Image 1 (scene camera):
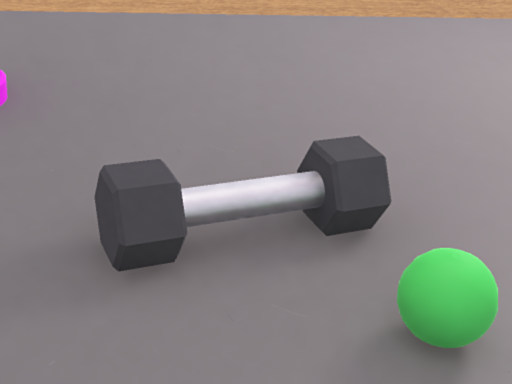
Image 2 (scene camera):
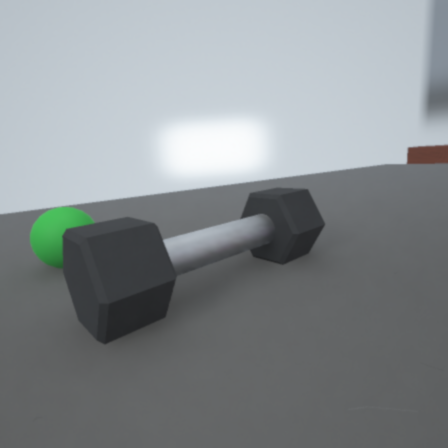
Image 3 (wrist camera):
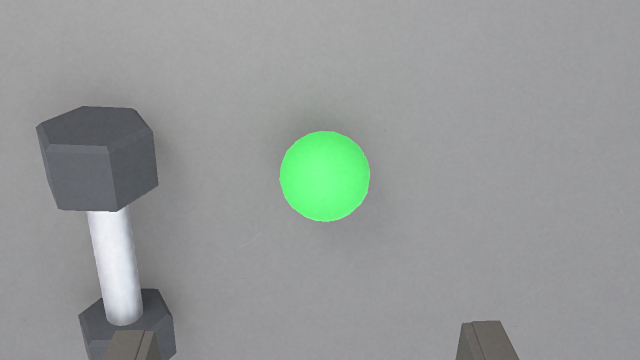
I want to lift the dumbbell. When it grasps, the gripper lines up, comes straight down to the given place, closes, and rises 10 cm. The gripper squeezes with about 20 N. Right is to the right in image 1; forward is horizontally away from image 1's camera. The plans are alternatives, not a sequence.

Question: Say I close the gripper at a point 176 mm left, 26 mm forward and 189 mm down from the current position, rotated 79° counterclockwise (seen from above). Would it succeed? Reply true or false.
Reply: false

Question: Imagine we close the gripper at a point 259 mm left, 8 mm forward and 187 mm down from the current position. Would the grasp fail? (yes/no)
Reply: yes

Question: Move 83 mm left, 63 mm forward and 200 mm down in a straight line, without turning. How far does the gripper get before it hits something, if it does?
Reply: About 186 mm

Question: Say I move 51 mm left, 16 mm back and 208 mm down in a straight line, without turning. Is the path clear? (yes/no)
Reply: no
